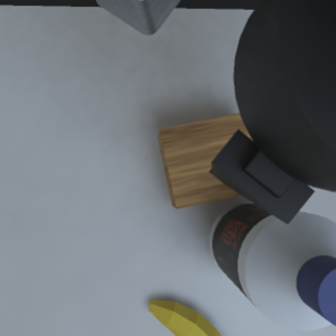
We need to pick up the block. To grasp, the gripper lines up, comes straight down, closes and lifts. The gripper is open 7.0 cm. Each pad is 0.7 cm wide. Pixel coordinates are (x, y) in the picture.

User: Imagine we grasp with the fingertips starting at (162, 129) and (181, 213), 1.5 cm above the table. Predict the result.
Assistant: It's held firmly, and lifts cleanly.
